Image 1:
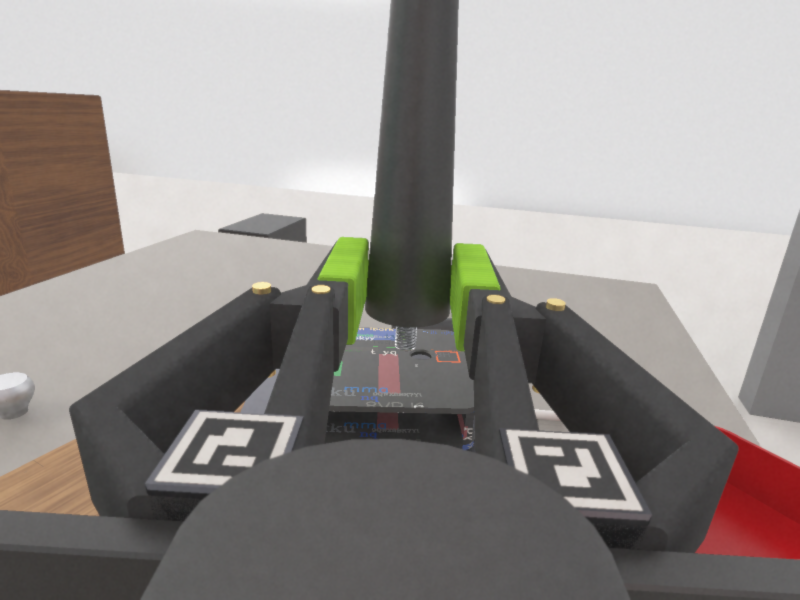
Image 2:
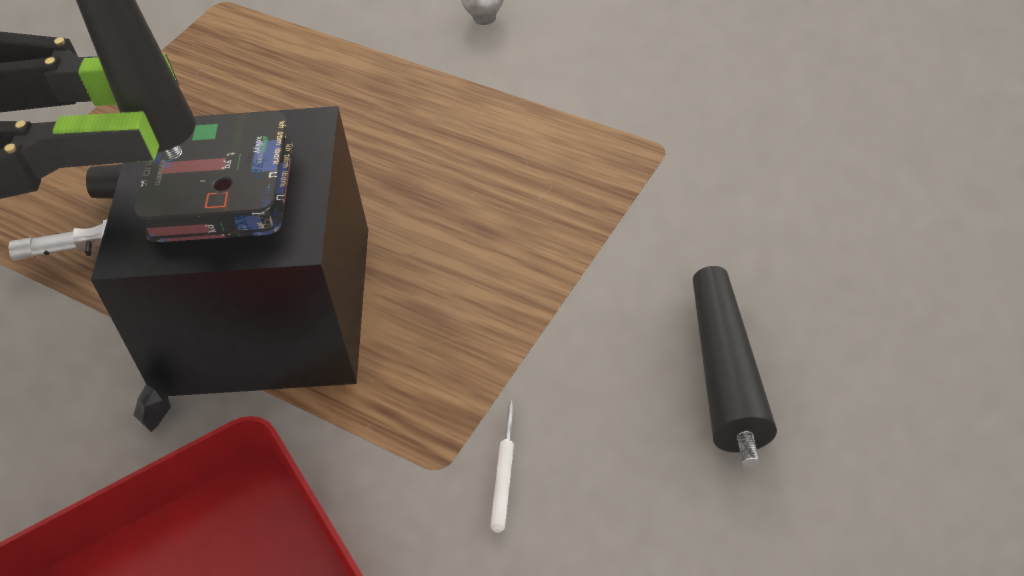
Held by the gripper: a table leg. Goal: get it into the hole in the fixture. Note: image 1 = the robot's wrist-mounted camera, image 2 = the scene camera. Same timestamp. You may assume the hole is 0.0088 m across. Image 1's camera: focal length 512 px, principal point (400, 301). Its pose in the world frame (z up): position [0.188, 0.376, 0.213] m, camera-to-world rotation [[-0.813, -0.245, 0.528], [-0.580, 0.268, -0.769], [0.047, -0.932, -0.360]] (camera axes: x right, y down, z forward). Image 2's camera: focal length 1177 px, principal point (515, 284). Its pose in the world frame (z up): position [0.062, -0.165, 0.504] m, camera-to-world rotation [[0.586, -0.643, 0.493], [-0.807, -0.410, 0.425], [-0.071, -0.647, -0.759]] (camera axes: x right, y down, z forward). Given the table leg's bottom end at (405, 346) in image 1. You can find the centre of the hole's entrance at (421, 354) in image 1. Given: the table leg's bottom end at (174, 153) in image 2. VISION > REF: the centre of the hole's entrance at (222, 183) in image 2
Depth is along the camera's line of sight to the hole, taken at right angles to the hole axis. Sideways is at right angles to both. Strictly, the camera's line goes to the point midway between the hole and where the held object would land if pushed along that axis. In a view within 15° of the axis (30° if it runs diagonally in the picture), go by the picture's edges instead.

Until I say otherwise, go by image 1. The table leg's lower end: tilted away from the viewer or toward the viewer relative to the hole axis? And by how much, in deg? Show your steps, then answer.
If it were straight, the table leg would be seen about 64° from end-on
It's seen about 62° from end-on
Its rear end leans 64 - 62 = 2° toward the viewer, so its lower end points away from the viewer
Final answer: away, 2°

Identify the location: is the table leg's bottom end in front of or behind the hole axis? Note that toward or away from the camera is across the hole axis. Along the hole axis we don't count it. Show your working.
Image 1: lower end at (405, 346), hole at (421, 354)
Image 2: lower end at (174, 153), hole at (222, 183)
Let g be the gap along the axis, d the offset away from image 1's camera, and s the offset to the right in image 1
s ≈ -6.5 mm
In image 1 it looks 2.5 mm out along the axis: 0.89 g + 0.45 d + 0.01 s = 2.5
In image 2 it looks -16.4 mm across the axis (right is positive): 0.9 d - 0.44 s = -16.4
Solving: g = 13.7 mm, d = -21.4 mm
Final answer: in front

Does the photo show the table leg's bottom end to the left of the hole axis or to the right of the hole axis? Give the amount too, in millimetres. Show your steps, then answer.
Lower end at (405, 346), hole at (421, 354)
Gap along the axis ≈ 13.8 mm
Pushed straight in, it lands at (403, 378)
Its miss has a component of 16.0 px to the left
Scale that way ≈ 2.47 px/mm
Offset = 16.0 / 2.47 = 6.5 mm
Final answer: left, 6.5 mm

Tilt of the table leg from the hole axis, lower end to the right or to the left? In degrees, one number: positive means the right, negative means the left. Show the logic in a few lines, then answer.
Lower end at (405, 346)
50 mm back along its center line: (412, 215)
If it were straight, that would be at (412, 214)
The difference has a component of 0.2 px to the right
At about 2.95 px/mm, that's 0.2 / 2.95 = 0.1 mm
Its rear end leans asin(0.1 / 50) = 0° that way
Final answer: 0

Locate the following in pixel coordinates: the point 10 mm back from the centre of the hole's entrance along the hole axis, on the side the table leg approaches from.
(422, 333)

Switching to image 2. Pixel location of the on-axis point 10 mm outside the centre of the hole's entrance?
(216, 168)

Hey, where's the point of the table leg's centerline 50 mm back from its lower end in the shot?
(137, 72)

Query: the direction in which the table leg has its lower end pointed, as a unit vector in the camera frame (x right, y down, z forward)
[0.11, 0.65, 0.76]

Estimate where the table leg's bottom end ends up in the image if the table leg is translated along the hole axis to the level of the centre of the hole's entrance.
(182, 174)

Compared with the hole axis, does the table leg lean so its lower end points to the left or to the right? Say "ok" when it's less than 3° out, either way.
ok
